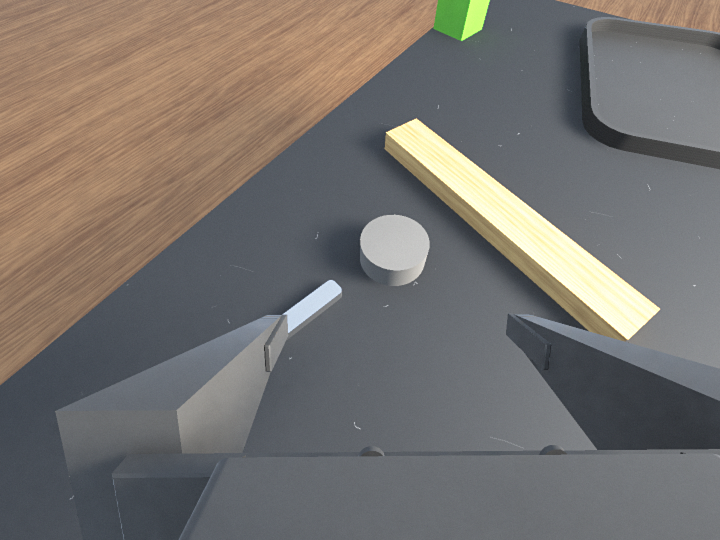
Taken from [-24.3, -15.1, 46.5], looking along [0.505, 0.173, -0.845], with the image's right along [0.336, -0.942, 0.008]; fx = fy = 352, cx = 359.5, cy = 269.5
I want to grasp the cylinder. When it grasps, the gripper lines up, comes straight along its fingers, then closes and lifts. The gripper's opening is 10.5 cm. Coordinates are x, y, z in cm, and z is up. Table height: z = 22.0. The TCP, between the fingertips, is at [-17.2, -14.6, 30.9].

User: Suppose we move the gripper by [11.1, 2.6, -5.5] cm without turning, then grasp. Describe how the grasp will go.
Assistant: The fingers miss it, and close on air.

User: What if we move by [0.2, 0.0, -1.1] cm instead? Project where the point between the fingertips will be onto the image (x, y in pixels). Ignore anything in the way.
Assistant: [396, 329]

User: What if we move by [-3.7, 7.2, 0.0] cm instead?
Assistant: [226, 344]

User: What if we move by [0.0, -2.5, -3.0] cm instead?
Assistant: [437, 361]

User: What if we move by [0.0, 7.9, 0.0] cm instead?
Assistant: [250, 276]
